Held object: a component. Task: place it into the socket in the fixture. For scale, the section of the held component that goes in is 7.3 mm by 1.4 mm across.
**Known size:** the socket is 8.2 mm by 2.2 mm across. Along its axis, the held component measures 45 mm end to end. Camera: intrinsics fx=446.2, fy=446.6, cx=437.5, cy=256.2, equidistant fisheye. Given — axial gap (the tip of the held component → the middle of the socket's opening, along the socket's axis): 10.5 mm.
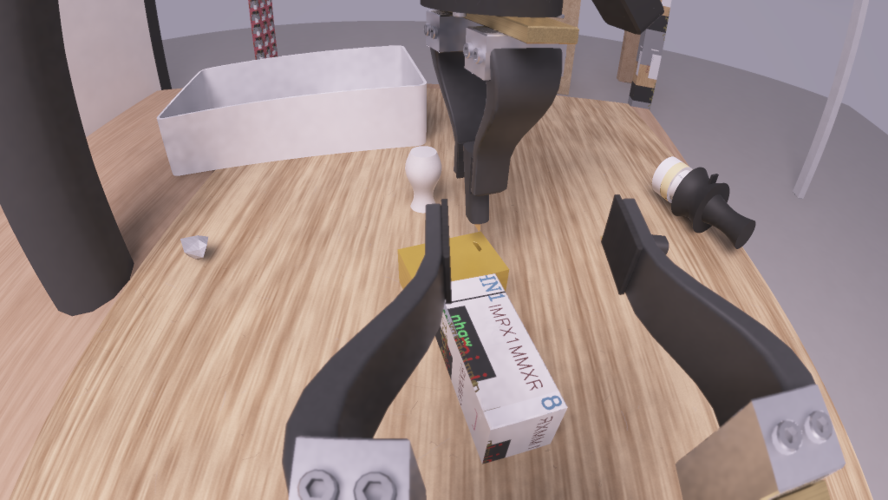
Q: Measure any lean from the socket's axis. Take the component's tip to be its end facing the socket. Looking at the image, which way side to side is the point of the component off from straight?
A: Right
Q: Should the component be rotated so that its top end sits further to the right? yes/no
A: yes
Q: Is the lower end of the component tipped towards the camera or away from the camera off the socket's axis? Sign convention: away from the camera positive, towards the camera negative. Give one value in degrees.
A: -0.7
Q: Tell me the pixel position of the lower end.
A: (477, 227)
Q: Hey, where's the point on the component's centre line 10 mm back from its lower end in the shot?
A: (477, 211)
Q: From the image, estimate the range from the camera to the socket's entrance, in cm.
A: 23.4 cm
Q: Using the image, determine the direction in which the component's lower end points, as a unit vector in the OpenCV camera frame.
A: [0.07, 0.78, 0.62]
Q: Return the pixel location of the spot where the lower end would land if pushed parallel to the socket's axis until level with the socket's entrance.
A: (476, 243)
